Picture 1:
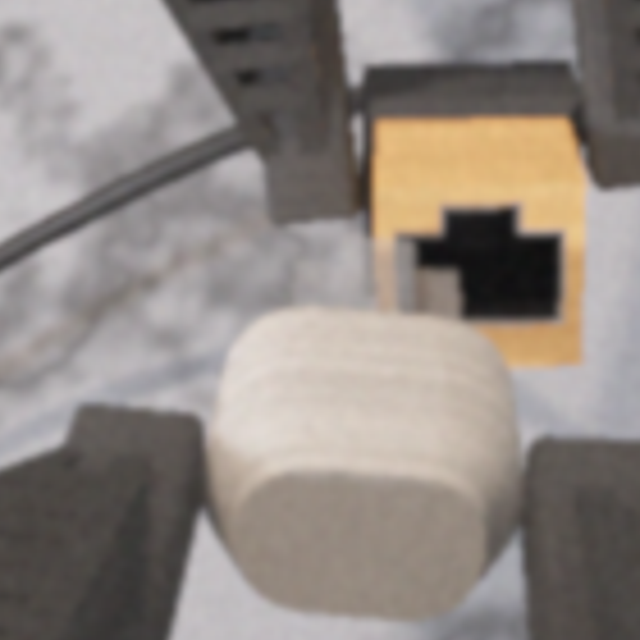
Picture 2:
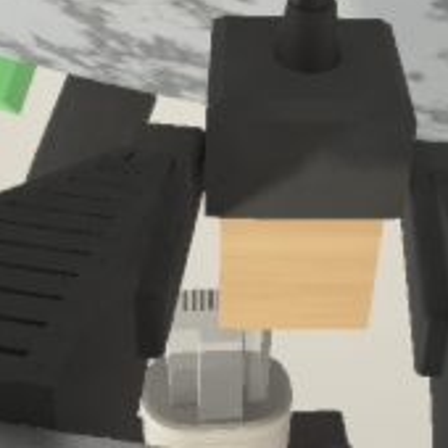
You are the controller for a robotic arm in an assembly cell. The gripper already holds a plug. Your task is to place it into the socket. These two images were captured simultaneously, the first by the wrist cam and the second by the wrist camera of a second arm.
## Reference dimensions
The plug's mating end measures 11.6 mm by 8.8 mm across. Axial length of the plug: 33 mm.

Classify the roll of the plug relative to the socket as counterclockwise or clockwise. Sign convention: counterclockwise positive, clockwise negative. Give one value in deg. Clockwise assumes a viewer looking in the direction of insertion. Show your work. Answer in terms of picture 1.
Across its tip, its midline runs from (292, 299) to (452, 313)
Matched to the socket, that would run from (292, 307) to (452, 305)
So it's rolled about 6° clockwise
Answer: -6
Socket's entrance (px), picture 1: (480, 279)
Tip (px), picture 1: (372, 306)
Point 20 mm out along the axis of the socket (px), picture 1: (492, 400)
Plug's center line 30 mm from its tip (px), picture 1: (361, 520)
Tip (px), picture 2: (217, 306)
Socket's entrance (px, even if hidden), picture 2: (290, 281)
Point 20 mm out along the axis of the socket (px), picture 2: (281, 390)
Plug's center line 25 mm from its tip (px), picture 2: (216, 431)
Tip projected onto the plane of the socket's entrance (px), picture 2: (218, 279)
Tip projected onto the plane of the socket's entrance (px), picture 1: (373, 281)
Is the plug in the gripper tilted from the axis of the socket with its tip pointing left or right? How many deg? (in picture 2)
0°
